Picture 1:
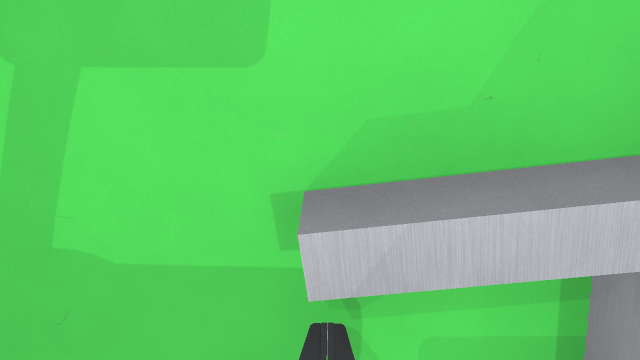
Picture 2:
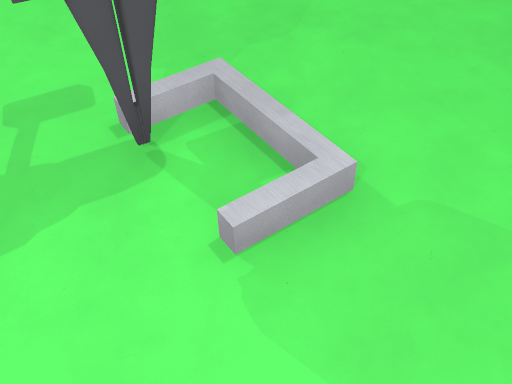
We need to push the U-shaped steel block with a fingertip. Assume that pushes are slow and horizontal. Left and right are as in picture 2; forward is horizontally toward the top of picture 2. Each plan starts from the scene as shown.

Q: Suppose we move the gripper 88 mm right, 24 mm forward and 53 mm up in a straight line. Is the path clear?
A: Yes.

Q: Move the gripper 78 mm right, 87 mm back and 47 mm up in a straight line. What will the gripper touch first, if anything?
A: Nothing

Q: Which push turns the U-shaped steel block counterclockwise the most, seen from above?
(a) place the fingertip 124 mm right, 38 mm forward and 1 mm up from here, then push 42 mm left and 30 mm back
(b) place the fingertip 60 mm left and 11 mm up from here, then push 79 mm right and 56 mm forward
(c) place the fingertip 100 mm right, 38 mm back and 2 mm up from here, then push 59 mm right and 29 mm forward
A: (c)

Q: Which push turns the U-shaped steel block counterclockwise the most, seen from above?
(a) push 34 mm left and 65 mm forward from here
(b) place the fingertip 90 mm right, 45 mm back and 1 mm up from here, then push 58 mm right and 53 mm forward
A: (b)

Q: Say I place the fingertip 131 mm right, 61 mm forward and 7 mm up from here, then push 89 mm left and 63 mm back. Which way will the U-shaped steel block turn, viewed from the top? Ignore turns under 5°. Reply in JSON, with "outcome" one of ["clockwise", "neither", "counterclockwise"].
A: {"outcome": "counterclockwise"}

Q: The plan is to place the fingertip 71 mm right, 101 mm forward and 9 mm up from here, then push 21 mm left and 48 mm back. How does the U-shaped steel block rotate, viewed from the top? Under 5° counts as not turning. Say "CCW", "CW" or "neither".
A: CCW

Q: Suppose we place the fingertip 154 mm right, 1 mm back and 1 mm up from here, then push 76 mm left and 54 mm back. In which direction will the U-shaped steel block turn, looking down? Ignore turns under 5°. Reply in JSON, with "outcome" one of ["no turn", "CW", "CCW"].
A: {"outcome": "CW"}

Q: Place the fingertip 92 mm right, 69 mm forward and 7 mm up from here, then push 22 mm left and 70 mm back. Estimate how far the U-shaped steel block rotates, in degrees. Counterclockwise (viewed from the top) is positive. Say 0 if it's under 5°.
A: 10
